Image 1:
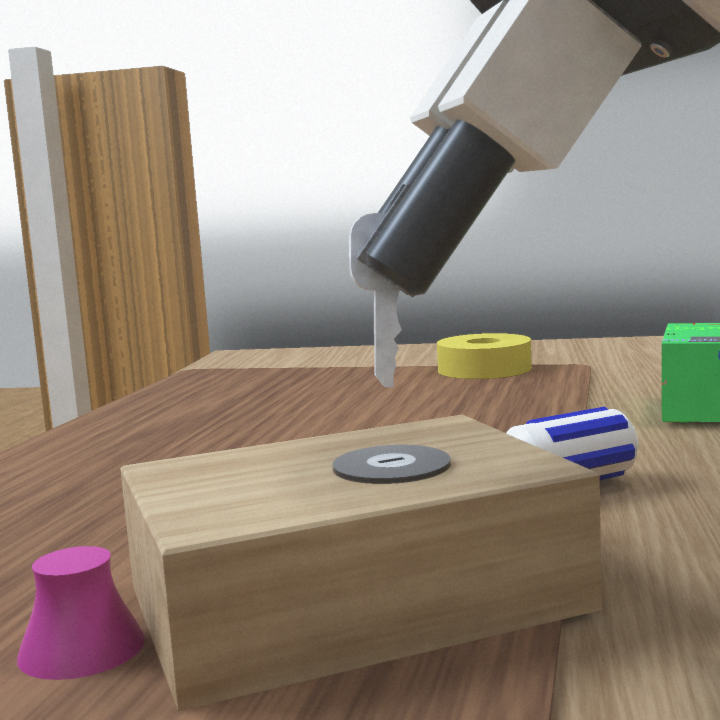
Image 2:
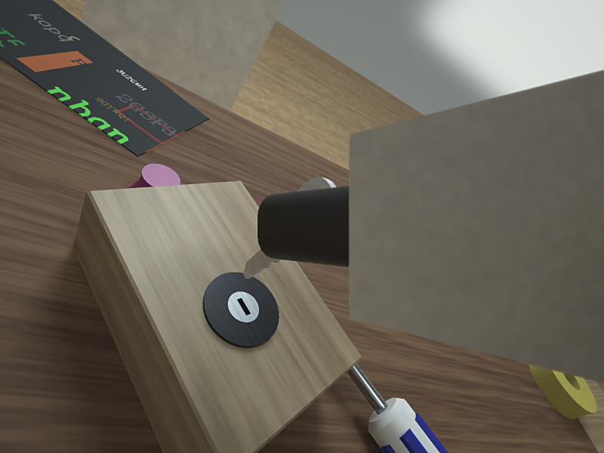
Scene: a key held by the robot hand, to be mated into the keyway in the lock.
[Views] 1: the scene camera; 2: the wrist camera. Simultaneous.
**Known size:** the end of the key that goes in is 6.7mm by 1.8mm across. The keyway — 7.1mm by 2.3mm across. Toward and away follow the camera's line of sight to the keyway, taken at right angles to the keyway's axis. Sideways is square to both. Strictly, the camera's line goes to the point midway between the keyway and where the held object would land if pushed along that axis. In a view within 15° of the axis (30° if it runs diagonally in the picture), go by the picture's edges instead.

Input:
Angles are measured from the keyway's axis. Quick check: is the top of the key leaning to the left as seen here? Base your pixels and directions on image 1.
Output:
No.
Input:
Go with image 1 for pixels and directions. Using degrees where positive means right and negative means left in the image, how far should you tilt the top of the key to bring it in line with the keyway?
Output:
-3°
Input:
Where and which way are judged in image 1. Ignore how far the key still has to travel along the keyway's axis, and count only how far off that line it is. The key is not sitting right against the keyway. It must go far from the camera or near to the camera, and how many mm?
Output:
Far from the camera, by 9.3 mm.
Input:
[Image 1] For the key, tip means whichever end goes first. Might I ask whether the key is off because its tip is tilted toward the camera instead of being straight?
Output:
Yes
